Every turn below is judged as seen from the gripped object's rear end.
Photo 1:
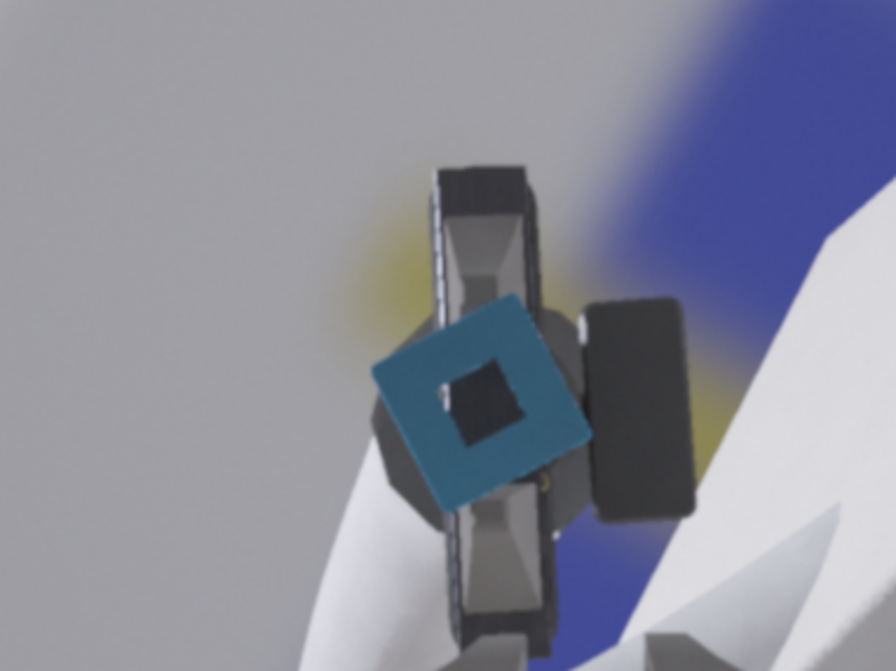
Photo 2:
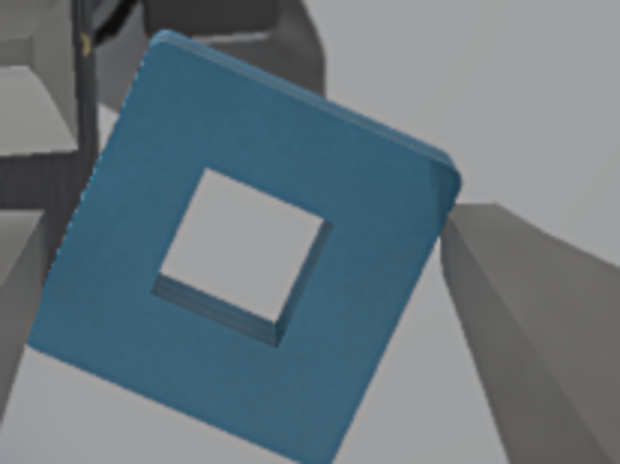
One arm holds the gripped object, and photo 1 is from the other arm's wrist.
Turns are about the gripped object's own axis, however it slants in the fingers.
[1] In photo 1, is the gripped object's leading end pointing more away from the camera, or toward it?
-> toward
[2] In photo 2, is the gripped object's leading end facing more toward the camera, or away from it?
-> away
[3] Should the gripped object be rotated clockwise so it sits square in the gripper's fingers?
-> no
